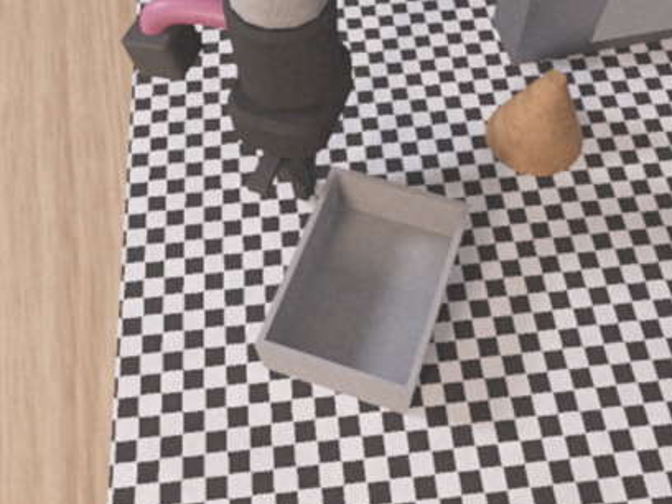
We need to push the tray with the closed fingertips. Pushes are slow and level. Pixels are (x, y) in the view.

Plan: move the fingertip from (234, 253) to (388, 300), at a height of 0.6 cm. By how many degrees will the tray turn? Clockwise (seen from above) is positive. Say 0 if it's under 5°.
0

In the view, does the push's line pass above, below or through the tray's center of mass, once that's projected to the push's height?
Through it

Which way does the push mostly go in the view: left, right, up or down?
right
